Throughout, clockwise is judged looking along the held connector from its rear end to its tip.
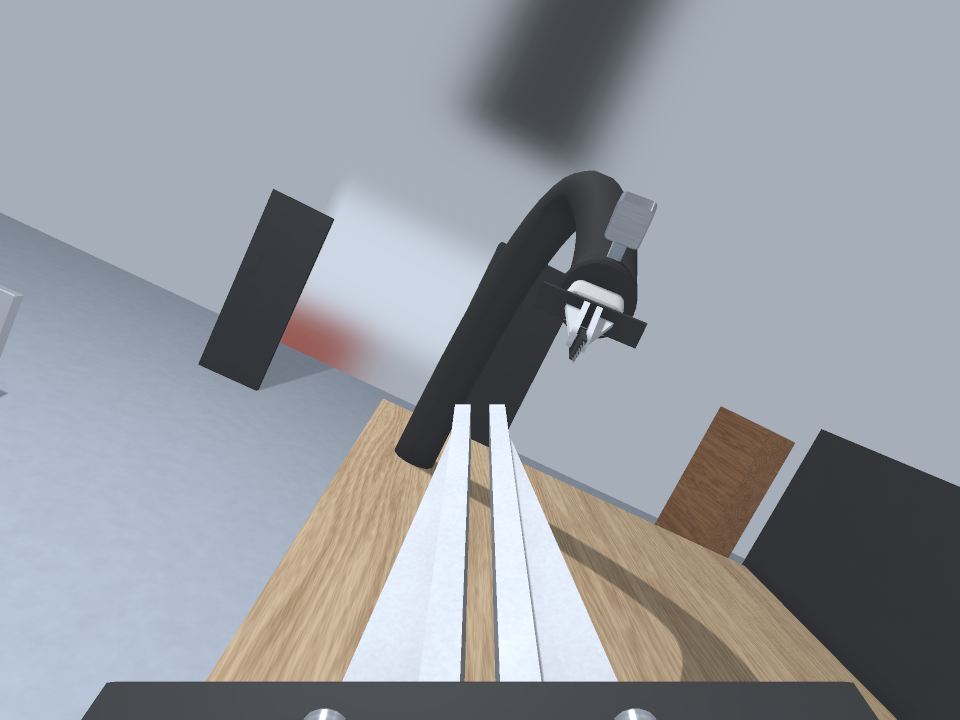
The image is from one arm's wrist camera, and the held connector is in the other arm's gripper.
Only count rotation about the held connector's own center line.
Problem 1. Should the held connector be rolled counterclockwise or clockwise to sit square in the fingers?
Clockwise
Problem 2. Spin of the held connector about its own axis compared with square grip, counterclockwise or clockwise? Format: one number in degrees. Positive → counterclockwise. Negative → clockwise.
9
